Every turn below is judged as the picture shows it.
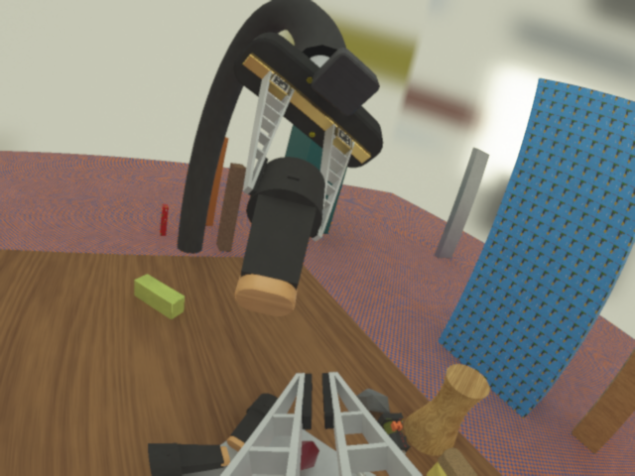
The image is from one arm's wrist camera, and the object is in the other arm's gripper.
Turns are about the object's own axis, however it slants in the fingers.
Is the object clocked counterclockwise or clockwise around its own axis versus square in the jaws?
Counterclockwise
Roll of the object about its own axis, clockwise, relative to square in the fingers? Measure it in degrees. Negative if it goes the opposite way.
-29
